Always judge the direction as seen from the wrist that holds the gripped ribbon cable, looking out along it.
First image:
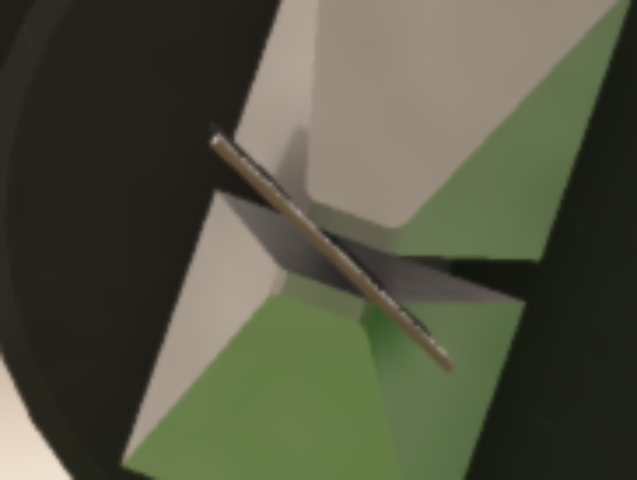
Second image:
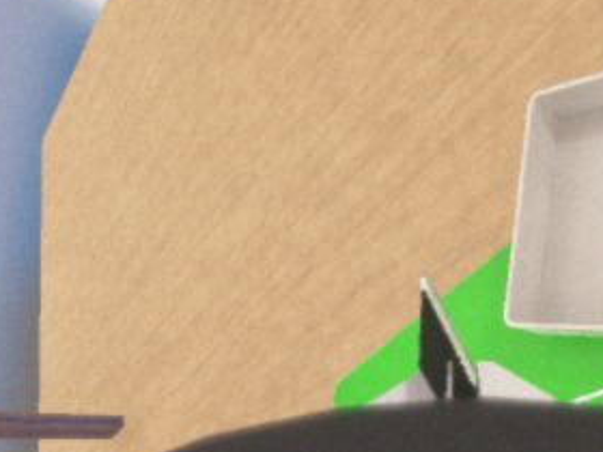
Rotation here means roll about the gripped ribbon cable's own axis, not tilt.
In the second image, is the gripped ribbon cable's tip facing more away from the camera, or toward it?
Away
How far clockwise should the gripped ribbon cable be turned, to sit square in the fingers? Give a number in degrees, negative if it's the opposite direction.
24.8
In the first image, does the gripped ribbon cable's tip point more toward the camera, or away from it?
Toward
